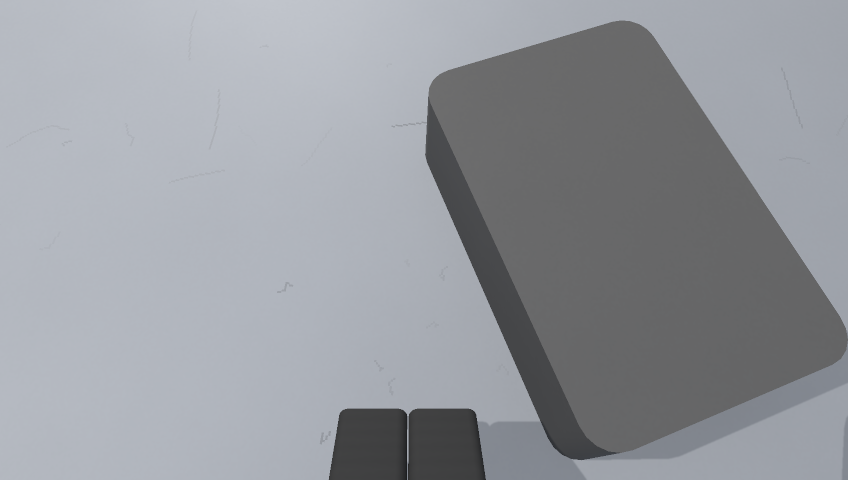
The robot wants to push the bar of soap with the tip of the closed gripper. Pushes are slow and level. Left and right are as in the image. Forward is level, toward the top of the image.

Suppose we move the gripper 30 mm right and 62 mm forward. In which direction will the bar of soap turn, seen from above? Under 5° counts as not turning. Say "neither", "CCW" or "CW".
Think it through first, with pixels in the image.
The push goes from [407, 444] to [557, 123].
In the image, it goes mostly up.
The center of mass is at [602, 228]. Projected to the push's height, it's at [613, 213].
The push's line passes left of the center of mass.
Pushing up, left of the center of mass, turns it clockwise.
Answer: CW
